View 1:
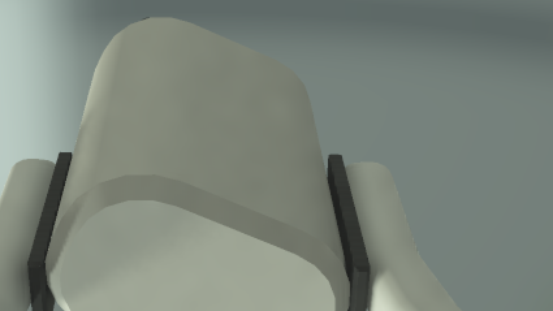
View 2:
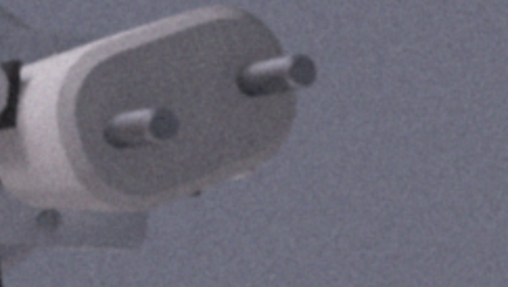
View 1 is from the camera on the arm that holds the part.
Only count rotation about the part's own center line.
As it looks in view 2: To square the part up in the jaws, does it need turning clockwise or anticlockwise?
clockwise

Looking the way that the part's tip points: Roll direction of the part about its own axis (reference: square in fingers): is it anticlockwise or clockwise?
clockwise
